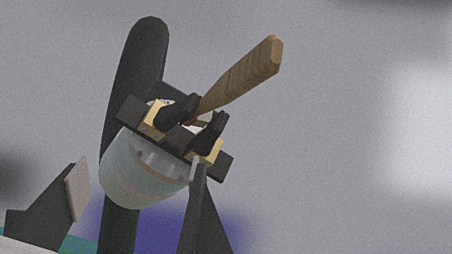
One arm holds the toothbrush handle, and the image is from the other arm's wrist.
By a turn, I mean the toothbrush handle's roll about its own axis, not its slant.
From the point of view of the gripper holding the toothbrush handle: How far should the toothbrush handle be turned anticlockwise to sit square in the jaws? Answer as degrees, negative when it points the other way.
20
